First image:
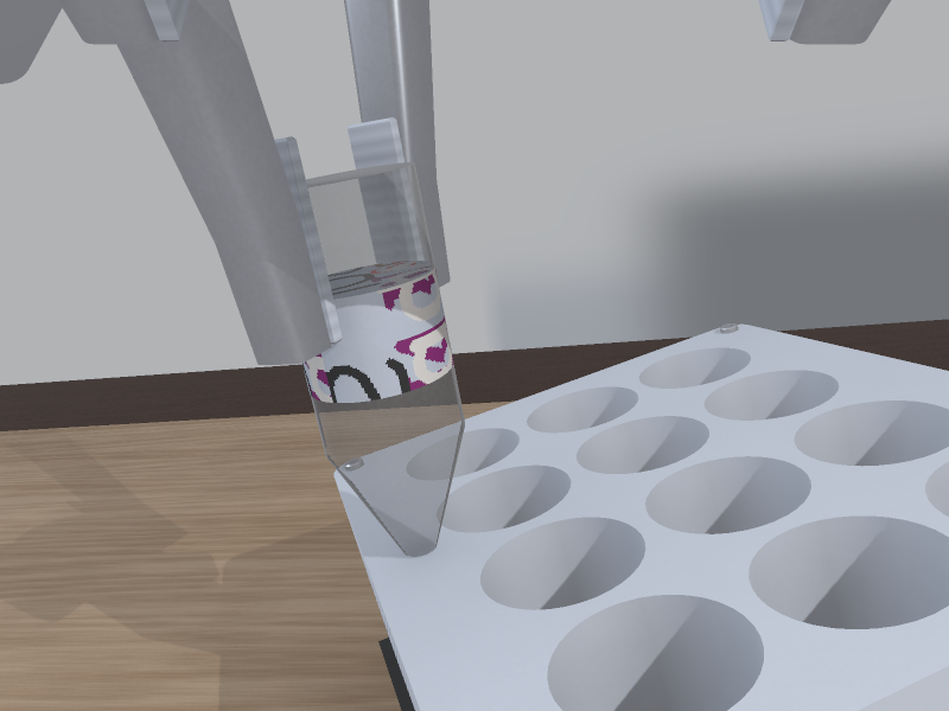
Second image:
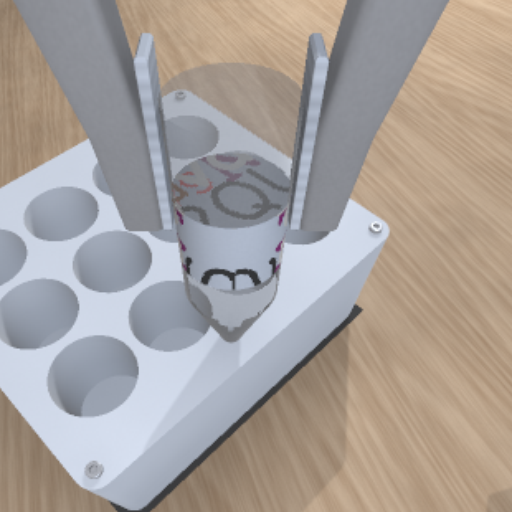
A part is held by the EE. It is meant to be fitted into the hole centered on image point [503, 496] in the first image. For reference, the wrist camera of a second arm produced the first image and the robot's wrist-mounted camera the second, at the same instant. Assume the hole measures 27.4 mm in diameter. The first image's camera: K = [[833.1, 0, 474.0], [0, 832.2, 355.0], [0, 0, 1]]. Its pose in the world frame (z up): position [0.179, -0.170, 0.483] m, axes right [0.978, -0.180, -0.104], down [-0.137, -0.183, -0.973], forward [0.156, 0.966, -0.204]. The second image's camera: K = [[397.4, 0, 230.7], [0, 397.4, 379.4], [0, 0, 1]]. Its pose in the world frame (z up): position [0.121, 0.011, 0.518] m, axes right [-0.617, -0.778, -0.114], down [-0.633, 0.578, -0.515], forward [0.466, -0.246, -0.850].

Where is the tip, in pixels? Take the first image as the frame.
(420, 547)

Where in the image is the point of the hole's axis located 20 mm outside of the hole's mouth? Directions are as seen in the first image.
(476, 403)

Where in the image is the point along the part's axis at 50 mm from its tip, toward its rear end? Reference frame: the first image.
(361, 283)

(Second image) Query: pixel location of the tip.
(231, 334)

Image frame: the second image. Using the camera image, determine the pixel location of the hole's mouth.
(170, 314)

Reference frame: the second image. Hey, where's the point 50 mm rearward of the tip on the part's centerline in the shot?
(231, 190)

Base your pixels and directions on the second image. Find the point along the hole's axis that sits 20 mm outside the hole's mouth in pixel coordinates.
(161, 274)

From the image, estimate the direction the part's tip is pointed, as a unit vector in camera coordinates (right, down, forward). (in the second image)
[0.00, 0.50, 0.87]

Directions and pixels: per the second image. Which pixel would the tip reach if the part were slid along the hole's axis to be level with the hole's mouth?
(231, 335)

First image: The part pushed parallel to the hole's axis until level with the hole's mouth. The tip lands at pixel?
(420, 549)

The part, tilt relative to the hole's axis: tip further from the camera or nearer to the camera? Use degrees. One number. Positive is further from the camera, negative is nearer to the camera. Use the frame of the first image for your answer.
3.2

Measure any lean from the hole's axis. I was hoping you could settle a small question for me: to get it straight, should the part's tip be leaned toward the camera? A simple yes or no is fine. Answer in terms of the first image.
Yes

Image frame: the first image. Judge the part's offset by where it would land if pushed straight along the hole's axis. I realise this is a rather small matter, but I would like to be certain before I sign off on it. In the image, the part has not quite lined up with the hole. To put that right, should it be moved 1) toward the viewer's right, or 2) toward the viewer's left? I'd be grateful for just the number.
1

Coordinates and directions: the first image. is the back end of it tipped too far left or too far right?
right

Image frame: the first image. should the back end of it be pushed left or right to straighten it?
left

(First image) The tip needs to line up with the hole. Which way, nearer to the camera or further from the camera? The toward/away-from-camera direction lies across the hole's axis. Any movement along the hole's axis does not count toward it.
further

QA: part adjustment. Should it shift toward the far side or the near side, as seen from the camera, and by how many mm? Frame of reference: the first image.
Far side, 11.4 mm

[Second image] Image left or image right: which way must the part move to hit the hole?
Image left

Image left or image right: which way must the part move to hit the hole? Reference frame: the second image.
Image left
